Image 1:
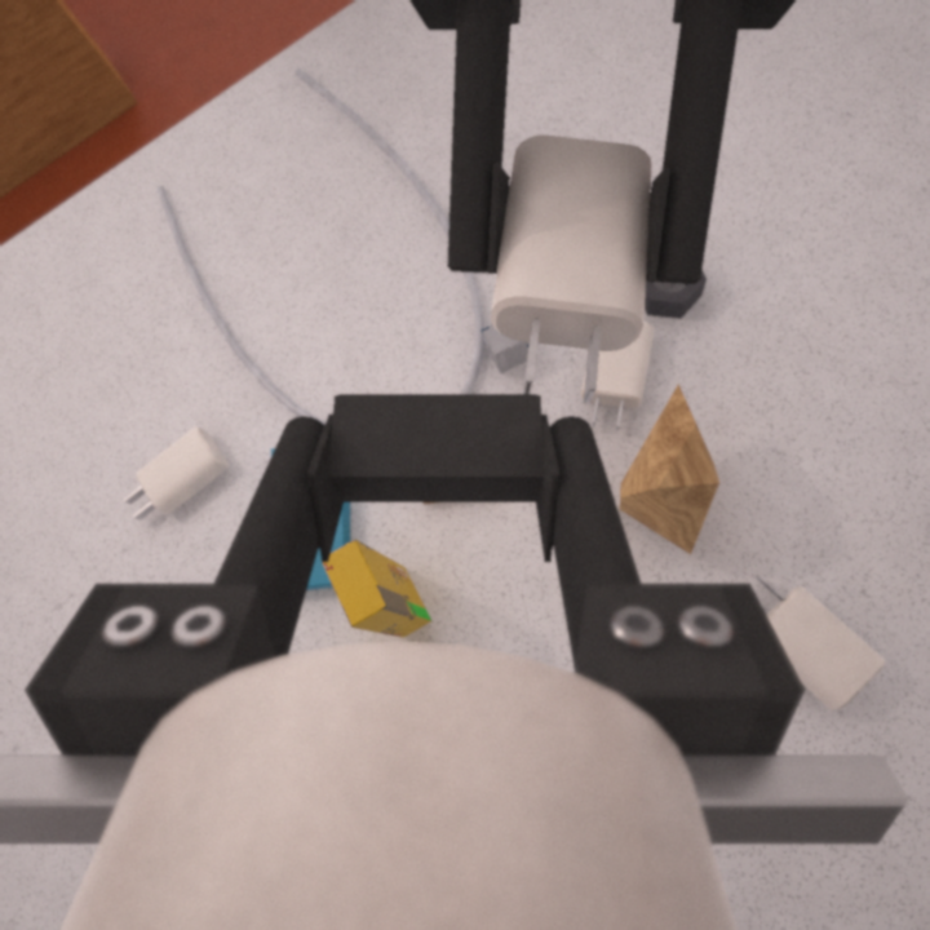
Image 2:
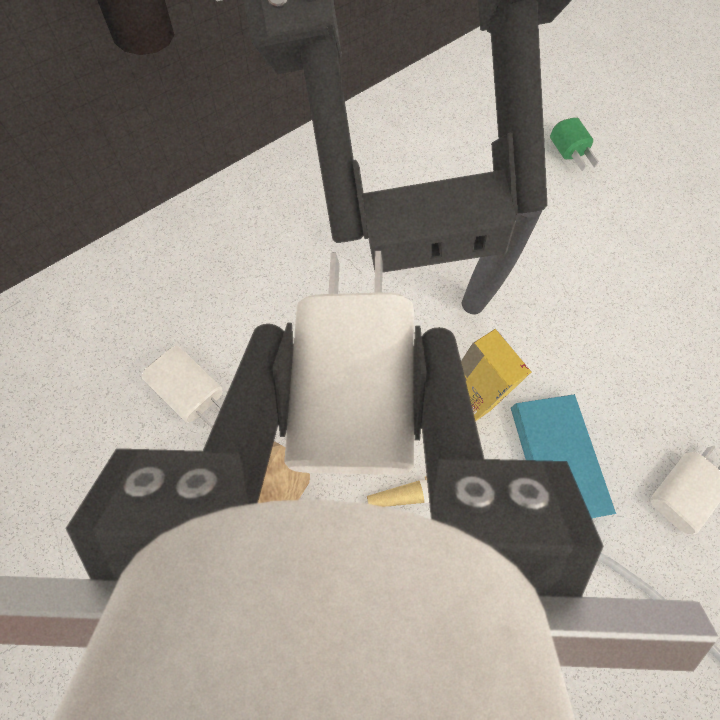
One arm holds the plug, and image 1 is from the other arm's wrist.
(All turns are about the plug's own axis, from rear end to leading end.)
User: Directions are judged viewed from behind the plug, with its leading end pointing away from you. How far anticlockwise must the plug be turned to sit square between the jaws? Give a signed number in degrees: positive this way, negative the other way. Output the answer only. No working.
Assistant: -6

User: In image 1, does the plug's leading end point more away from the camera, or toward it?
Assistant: Toward

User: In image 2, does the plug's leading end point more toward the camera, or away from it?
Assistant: Away
